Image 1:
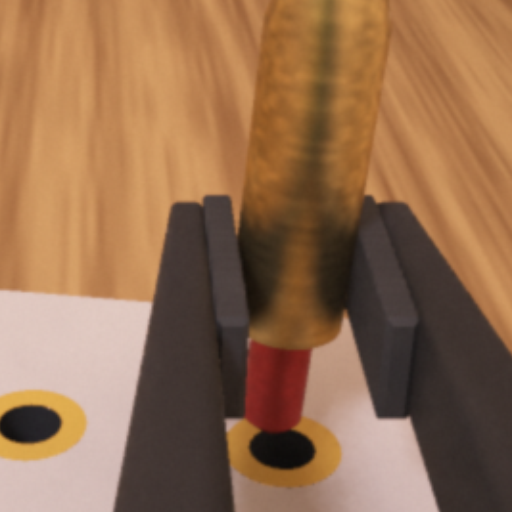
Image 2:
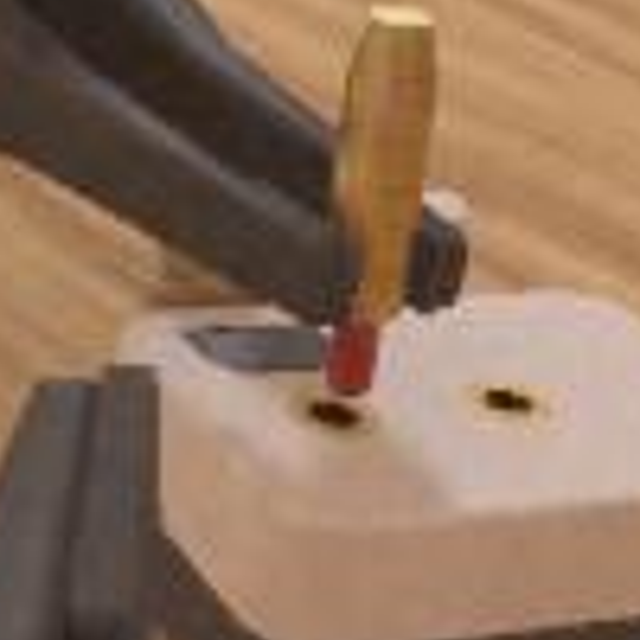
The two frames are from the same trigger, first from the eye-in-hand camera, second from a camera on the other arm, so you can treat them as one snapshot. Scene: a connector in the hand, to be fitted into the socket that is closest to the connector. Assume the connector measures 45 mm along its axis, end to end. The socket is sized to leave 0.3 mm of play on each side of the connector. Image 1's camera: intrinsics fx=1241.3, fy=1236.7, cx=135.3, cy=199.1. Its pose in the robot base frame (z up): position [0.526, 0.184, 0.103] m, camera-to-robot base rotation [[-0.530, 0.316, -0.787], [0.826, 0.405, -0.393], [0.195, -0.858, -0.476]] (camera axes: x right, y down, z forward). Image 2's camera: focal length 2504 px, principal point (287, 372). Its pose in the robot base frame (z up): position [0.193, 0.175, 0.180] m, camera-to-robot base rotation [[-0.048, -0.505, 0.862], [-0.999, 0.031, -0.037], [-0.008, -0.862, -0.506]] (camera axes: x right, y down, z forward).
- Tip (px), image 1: (270, 419)
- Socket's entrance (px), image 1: (282, 448)
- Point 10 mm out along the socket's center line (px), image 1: (288, 358)
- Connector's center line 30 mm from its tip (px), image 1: (313, 117)
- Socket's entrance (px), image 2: (333, 415)
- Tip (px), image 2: (348, 390)
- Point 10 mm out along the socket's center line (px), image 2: (349, 336)
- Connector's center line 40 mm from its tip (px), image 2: (395, 60)
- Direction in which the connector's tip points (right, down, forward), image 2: [-0.12, 0.88, 0.46]
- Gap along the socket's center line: 0.003 m
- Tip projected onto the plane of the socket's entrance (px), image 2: (343, 414)
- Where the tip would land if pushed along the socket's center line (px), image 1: (268, 447)
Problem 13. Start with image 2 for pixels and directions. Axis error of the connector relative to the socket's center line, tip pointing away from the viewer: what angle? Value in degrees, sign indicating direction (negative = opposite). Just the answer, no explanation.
2.6
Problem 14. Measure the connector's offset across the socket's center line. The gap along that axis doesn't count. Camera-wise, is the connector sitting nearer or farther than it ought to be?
farther
